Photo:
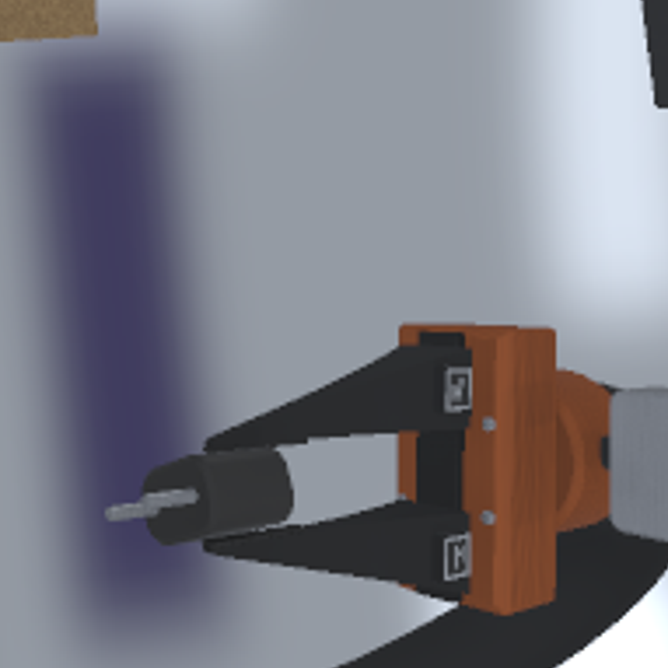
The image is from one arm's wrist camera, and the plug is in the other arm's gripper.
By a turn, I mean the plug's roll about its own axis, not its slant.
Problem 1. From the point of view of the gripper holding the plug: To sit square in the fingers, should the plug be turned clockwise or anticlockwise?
anticlockwise
